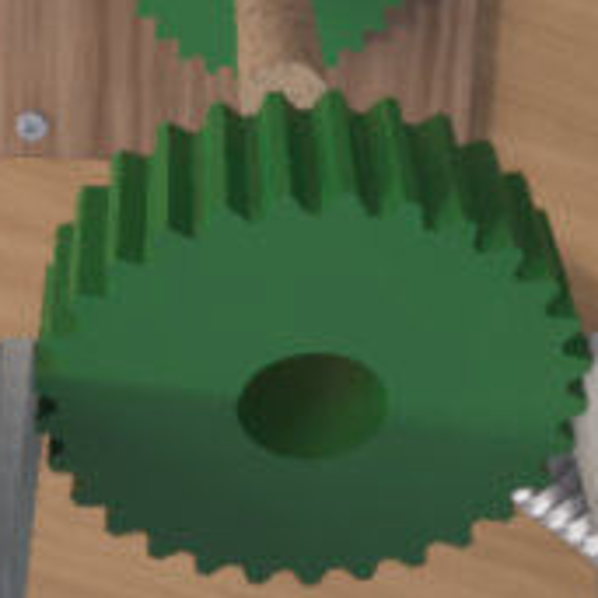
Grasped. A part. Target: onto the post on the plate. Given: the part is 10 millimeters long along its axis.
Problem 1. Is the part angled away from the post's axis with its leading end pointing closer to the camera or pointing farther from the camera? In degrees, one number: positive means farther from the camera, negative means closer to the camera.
-16
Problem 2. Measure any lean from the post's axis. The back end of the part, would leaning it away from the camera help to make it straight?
No
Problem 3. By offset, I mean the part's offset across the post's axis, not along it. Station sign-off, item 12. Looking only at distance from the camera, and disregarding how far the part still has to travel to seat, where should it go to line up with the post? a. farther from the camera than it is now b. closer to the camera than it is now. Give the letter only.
b
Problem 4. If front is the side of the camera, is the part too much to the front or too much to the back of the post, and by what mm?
Too much to the back, 2.6 mm.
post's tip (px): (285, 104)
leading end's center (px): (302, 292)
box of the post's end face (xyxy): [240, 62, 329, 146]
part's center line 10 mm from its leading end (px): (312, 401)
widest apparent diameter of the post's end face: 90 px
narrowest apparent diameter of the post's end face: 84 px
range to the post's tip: 14.3 cm
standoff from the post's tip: 28.7 mm
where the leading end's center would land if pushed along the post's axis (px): (285, 130)
